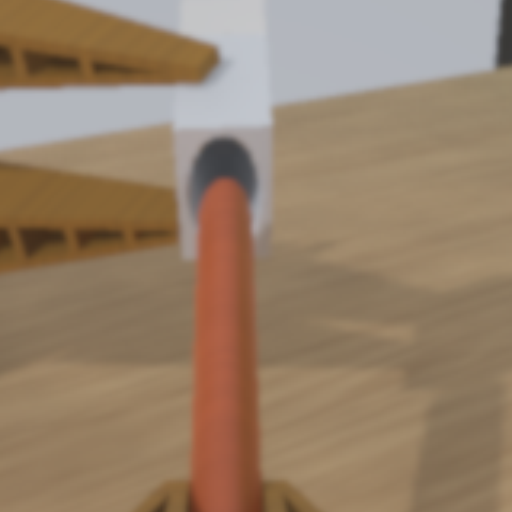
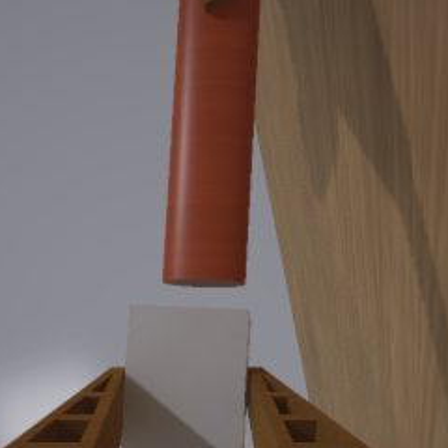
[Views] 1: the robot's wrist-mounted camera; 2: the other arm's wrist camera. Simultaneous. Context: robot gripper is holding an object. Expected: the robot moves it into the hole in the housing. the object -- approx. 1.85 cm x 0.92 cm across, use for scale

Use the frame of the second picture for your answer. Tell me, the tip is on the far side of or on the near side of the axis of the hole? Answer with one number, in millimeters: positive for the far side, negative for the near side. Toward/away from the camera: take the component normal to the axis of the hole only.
0

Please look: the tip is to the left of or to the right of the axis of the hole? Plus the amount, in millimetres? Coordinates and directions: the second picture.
2 mm right

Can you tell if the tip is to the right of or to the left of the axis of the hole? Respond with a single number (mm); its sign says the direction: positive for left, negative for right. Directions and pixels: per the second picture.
-2

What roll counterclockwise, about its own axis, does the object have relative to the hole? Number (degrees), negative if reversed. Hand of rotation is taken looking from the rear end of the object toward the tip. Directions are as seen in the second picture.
-1.5

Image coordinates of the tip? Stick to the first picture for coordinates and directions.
[225, 228]

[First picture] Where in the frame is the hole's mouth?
[224, 196]

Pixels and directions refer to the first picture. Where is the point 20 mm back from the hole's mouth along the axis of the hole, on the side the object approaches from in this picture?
[224, 266]

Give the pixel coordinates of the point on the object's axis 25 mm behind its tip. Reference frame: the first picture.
[225, 324]

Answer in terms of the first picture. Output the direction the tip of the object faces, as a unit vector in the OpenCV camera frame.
[0.02, -0.74, 0.68]

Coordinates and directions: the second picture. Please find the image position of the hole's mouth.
[192, 312]

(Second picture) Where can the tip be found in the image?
[203, 283]

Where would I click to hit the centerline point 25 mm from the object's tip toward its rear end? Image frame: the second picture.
[209, 172]

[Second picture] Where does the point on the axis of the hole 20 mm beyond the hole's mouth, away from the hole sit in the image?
[198, 223]

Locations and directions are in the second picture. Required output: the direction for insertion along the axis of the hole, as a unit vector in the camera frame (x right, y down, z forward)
[-0.06, 1.00, -0.05]

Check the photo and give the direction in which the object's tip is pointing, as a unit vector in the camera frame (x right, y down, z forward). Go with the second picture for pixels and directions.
[-0.06, 1.00, -0.05]

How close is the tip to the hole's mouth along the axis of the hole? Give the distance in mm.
7 mm

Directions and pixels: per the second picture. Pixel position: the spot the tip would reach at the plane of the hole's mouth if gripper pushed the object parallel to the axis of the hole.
[201, 313]

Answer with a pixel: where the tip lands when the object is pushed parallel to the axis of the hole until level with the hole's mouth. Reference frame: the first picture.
[225, 206]

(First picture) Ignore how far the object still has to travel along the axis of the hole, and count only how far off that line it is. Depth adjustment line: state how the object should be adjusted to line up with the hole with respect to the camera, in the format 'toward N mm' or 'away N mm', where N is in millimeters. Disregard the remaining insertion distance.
toward 2 mm
